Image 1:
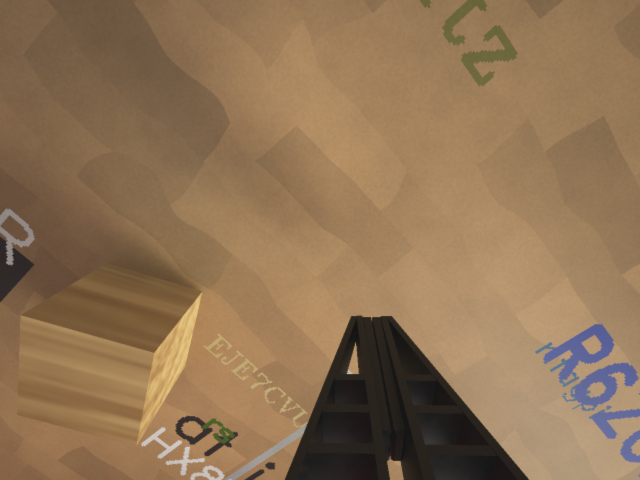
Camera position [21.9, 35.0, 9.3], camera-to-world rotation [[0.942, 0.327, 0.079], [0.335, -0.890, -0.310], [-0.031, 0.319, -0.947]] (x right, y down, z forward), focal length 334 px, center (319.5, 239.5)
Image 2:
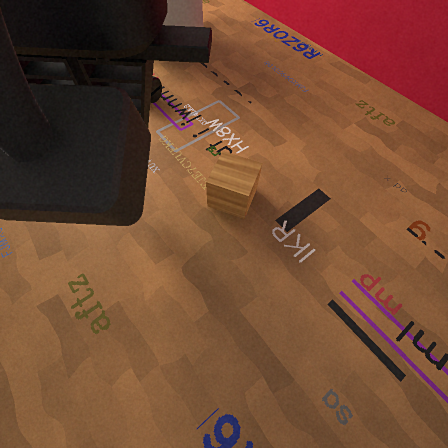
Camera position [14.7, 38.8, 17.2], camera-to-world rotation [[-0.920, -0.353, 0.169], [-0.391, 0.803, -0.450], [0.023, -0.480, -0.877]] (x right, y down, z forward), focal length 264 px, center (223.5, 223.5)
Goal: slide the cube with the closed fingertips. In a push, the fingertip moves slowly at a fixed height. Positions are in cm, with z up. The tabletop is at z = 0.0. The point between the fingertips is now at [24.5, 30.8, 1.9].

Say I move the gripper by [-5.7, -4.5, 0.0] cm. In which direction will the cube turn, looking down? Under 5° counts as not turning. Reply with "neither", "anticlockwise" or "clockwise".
clockwise

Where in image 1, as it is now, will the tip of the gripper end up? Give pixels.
[124, 394]
